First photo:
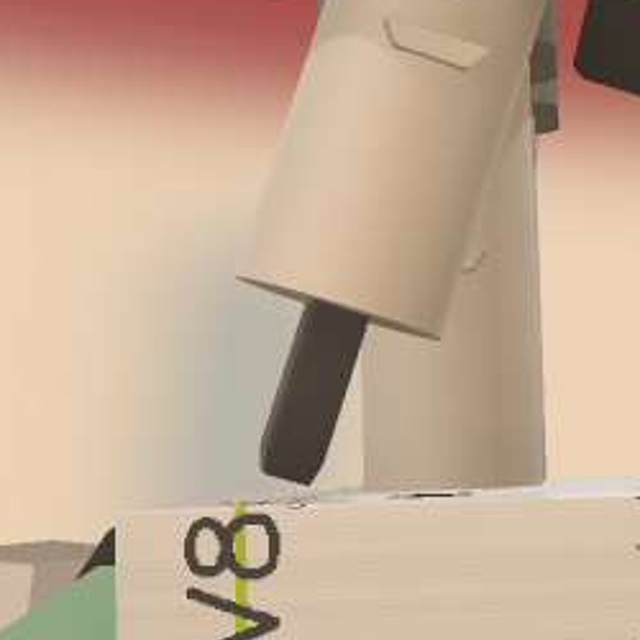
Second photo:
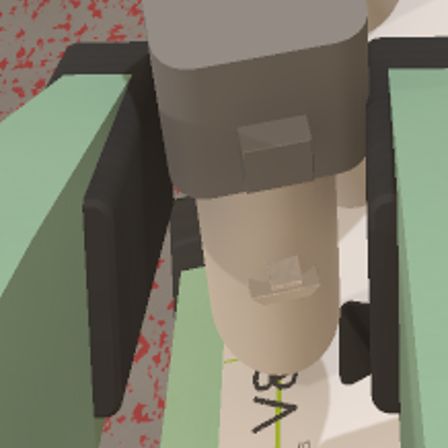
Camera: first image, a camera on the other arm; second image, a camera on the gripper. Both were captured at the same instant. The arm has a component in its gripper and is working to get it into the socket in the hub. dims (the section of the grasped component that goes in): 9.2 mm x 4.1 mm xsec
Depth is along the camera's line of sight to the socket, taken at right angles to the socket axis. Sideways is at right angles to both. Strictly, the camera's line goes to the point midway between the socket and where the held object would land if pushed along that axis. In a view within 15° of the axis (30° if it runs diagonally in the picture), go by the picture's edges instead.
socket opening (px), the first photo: [430, 495]
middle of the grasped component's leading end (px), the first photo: [284, 477]
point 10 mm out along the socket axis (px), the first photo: [426, 349]
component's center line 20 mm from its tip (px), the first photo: [373, 199]
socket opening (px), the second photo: [362, 339]
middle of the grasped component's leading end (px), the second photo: [279, 352]
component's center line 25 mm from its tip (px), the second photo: [269, 233]
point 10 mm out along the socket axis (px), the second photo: [333, 297]
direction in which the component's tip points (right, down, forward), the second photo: [0.02, 0.74, 0.67]
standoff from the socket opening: 1.6 mm
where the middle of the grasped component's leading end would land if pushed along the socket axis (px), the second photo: [284, 358]
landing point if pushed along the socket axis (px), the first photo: [284, 500]
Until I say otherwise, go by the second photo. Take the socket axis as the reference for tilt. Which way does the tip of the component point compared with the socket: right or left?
Left
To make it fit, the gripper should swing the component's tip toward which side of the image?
Right
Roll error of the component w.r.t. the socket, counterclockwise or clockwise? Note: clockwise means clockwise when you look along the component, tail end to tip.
counterclockwise
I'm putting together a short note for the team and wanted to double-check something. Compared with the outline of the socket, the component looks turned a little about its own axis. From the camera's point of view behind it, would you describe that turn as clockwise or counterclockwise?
Counterclockwise
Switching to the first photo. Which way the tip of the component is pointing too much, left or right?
It points too much to the left.
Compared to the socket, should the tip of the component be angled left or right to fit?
Right.
